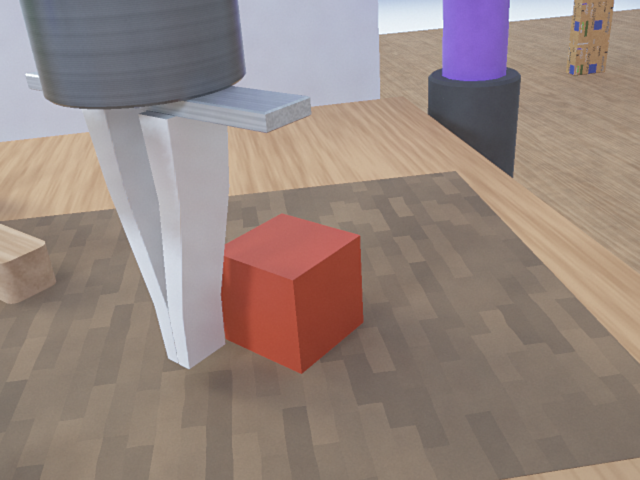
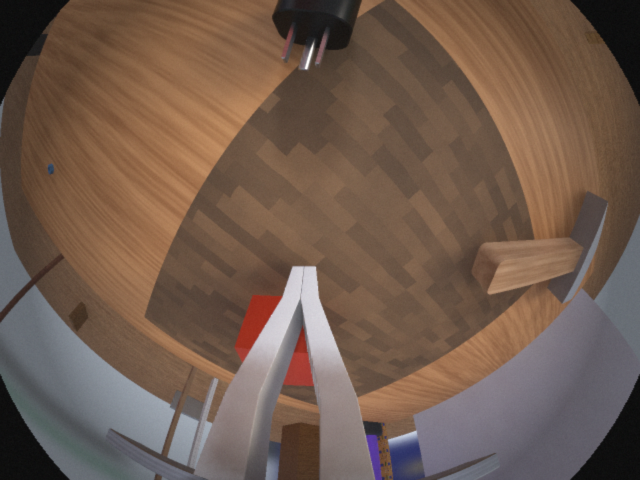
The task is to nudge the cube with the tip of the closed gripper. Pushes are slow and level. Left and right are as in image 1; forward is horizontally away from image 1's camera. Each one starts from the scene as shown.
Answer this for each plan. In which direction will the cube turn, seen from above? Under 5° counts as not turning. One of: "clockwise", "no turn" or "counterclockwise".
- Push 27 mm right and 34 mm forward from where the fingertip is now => clockwise
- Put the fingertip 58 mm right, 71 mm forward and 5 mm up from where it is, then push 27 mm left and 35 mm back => counterclockwise
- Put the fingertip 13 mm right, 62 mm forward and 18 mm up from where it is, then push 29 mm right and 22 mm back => clockwise
